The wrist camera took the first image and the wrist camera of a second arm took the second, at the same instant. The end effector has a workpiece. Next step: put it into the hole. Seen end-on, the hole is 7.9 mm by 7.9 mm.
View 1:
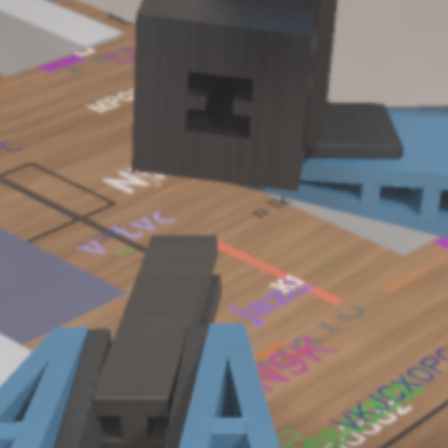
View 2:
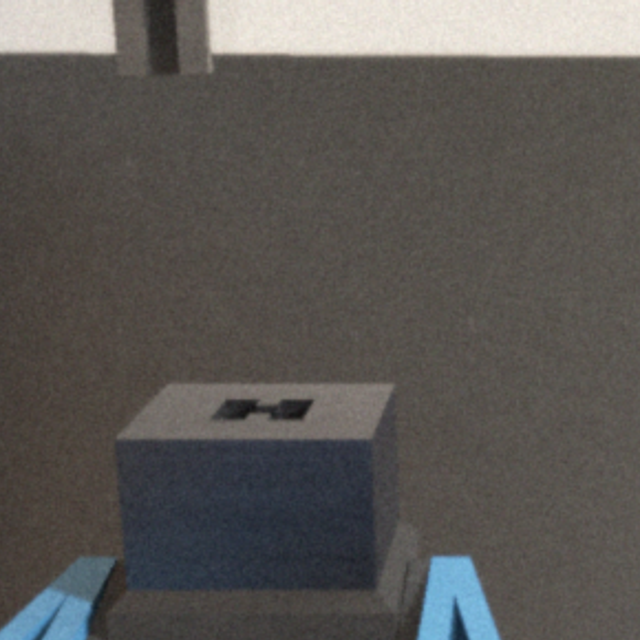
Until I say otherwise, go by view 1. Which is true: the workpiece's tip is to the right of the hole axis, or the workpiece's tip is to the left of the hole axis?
Right
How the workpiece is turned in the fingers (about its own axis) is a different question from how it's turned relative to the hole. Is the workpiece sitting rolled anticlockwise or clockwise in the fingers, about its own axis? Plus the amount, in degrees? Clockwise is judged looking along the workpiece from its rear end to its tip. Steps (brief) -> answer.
Across its tip, its midline runs from (155, 263) to (219, 263)
Square in the fingers, that would run from (155, 263) to (219, 263)
So it's rolled about 0°
So: 0°
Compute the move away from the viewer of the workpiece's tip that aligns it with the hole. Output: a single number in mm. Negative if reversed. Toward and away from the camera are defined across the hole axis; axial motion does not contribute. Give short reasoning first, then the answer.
View 1: tip at (187, 263), hole at (219, 105)
View 2: tip at (166, 74), hole at (263, 409)
Let g be the gap along the axis, d the offset away from view 1's camera, and s the offset to the right in view 1
s ≈ 1.9 mm
In view 1 it looks 17.4 mm out along the axis: 0.43 g + 0.9 d - 0.01 s = 17.4
In view 2 it looks 27.3 mm out along the axis: 0.97 g + 0.09 d - 0.21 s = 27.3
Solving: g = 28.0 mm, d = 6.0 mm
So: -6.0
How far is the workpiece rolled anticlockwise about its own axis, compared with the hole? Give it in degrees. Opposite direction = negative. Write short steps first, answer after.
Across its tip, its midline runs from (155, 263) to (219, 263)
Matched to the hole, that would run from (155, 259) to (220, 267)
So it's rolled about 8° anticlockwise
So: +8
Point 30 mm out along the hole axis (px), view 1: (181, 221)
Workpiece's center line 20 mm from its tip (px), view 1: (155, 361)
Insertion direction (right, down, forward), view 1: [0.03, -0.55, 0.83]
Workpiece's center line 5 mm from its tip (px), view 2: (161, 10)
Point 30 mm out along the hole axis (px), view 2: (242, 47)
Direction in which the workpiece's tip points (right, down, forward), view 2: [0.00, 0.95, 0.32]
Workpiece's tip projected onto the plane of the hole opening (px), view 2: (190, 411)
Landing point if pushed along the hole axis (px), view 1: (221, 151)
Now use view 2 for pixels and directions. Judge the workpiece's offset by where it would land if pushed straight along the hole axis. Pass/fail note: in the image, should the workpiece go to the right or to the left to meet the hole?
To the right
